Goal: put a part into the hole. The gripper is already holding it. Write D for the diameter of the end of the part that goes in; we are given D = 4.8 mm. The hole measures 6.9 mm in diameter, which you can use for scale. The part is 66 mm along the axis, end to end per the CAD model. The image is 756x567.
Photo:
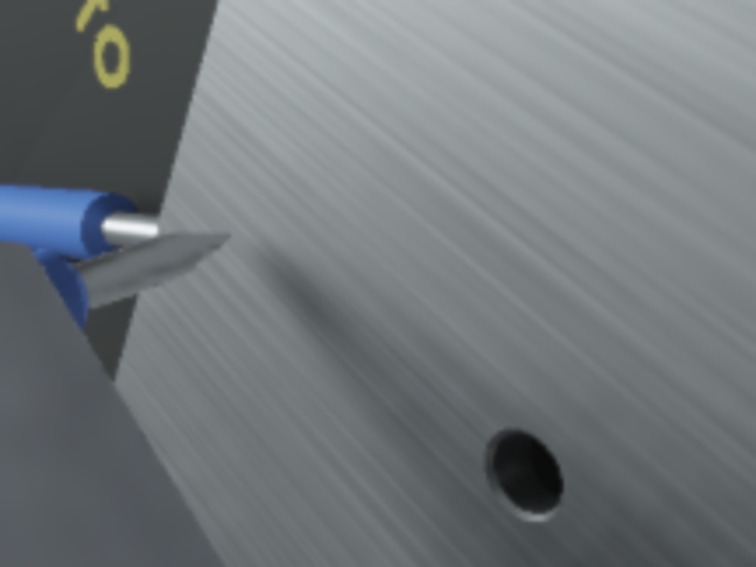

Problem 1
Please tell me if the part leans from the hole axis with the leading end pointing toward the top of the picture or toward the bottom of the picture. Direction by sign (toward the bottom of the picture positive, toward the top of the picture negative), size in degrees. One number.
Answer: -7
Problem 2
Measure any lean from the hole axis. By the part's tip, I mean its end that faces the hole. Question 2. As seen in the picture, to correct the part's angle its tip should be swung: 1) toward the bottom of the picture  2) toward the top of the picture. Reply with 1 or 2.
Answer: 1
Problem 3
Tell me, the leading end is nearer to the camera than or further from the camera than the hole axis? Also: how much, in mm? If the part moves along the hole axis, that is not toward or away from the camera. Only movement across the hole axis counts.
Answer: 27.5 mm further
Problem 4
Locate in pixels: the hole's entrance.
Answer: (522, 474)
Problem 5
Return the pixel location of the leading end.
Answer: (229, 236)
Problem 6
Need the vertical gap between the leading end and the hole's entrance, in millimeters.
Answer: 1.7
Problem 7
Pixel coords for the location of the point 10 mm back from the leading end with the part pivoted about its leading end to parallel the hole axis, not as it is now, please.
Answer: (148, 252)
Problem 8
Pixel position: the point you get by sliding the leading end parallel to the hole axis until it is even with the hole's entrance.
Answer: (242, 233)
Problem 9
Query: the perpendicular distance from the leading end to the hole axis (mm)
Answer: 39.0
